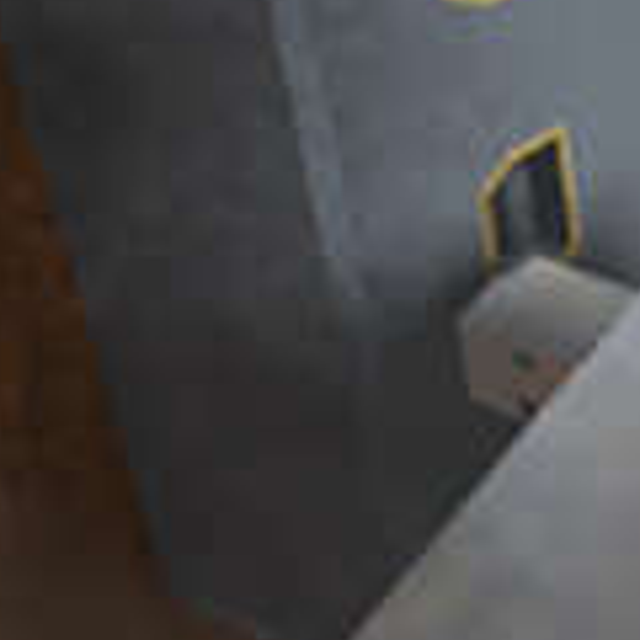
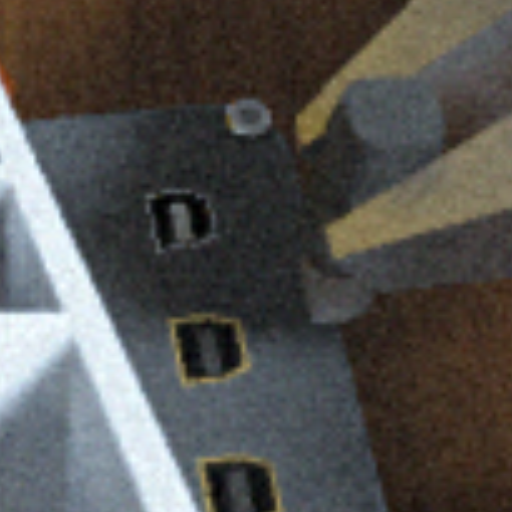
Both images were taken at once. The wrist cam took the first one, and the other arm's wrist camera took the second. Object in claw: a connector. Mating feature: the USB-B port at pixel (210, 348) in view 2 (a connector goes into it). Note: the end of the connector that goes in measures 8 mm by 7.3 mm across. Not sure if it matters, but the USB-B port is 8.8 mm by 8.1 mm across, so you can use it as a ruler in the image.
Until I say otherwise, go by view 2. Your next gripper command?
Swing the connector's rear end 3° left and 3° closer to the camera, pivoting on its tip. Move the connector 14.1 mm left and 5.2 mm closer to the camera. Then guide it straight in.
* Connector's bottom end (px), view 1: (502,334)
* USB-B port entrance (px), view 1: (529,212)
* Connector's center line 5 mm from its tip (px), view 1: (559,356)
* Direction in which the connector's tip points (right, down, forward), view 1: [-0.75, -0.33, 0.57]
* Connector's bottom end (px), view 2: (333,295)
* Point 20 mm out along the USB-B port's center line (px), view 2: (222,267)
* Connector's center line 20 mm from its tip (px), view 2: (363,203)
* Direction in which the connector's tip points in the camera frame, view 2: [-0.04, 0.66, 0.75]
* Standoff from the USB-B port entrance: 10.9 mm
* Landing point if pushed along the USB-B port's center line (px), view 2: (323,338)
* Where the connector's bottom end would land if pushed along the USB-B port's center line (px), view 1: (381,298)
